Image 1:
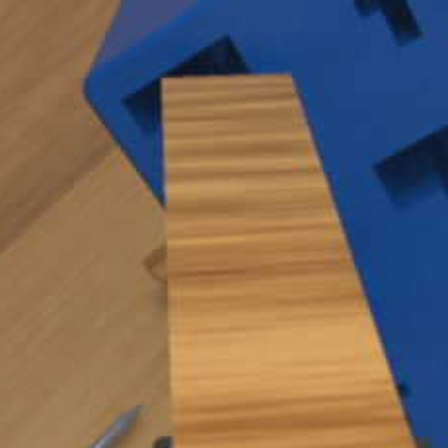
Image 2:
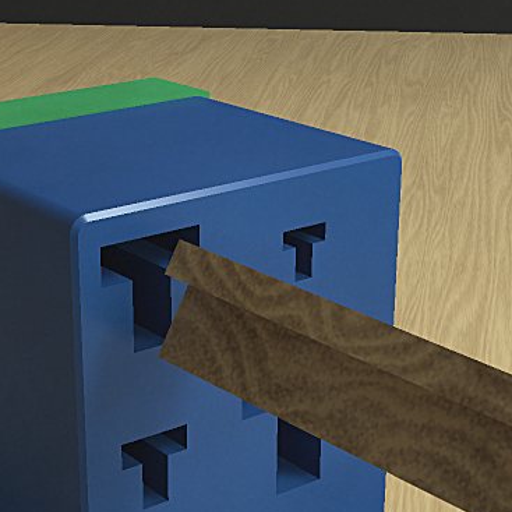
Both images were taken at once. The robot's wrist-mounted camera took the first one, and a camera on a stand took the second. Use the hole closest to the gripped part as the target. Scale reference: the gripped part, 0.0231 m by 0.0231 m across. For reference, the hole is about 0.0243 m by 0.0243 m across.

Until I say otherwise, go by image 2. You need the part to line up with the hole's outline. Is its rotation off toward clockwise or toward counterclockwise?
It's off toward clockwise.

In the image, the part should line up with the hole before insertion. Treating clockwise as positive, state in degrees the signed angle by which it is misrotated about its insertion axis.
+30°

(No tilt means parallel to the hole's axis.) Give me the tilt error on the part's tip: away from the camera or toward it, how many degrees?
Toward the camera, 6°

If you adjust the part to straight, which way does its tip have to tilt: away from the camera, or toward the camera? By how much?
Away from the camera, 6 degrees

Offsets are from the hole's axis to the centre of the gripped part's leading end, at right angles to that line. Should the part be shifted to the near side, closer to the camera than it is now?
Yes

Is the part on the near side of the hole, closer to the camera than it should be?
No

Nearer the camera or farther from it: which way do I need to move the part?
Nearer the camera.
